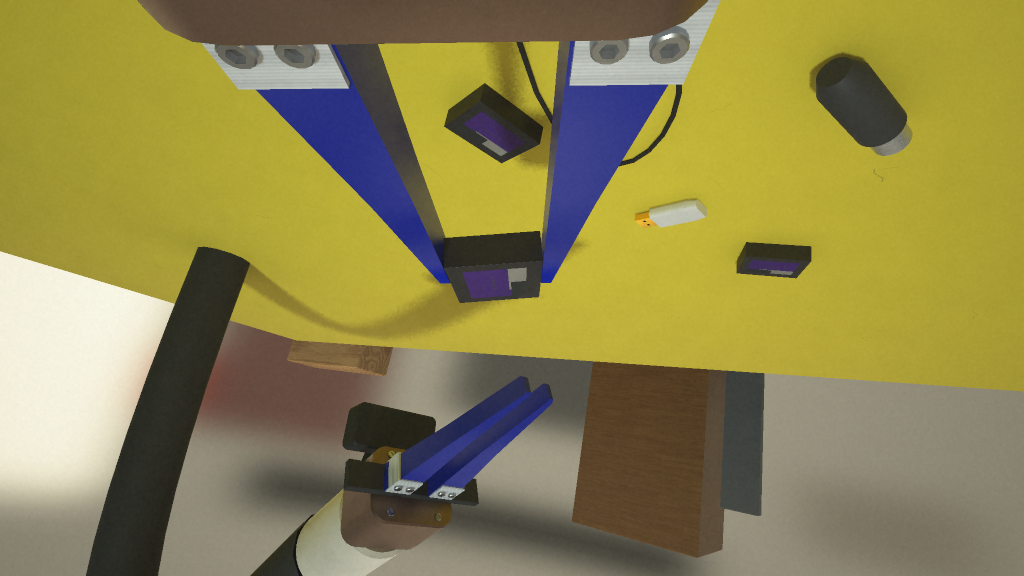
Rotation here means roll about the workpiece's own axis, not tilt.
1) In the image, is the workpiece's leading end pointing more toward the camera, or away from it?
Away
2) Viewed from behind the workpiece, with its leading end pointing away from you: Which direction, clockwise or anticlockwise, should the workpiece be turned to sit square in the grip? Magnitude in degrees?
4 degrees clockwise
